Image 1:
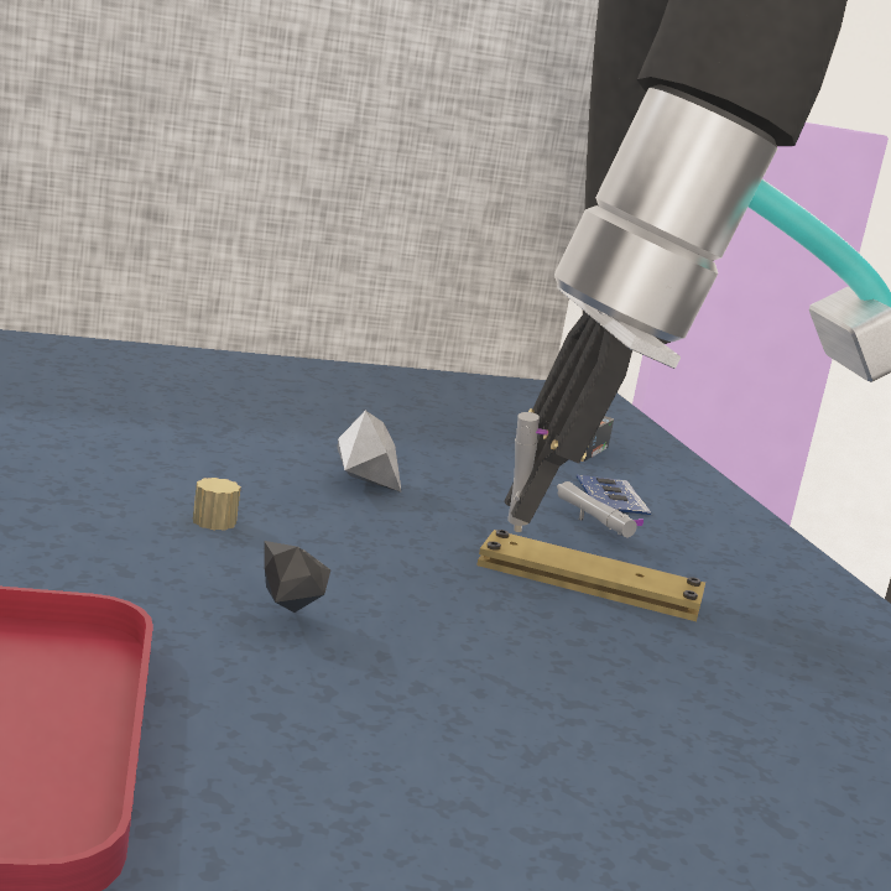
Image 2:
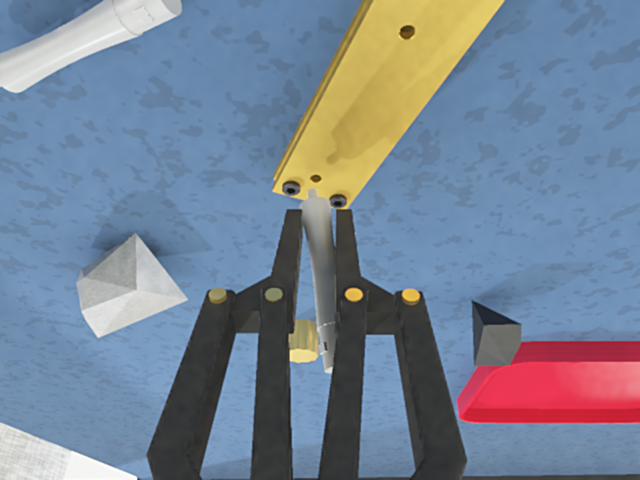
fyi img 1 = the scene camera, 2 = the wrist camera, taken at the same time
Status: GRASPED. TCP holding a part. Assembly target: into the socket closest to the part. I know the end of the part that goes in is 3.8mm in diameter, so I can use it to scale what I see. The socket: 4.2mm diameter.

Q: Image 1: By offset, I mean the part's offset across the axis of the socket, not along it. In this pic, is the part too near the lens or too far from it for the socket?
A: Too far
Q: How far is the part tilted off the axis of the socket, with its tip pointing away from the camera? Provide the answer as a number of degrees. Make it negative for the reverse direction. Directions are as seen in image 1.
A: 11
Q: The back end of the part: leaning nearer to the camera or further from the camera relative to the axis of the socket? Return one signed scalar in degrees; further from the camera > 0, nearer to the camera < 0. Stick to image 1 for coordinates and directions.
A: -11
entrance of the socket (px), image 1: [513, 543]
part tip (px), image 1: [517, 530]
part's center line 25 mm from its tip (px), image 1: [522, 485]
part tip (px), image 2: [312, 191]
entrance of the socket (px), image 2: [316, 178]
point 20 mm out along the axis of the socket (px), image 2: [314, 224]
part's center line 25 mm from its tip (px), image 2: [322, 255]
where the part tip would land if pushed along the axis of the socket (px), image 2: [312, 176]
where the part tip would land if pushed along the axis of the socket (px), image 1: [515, 542]
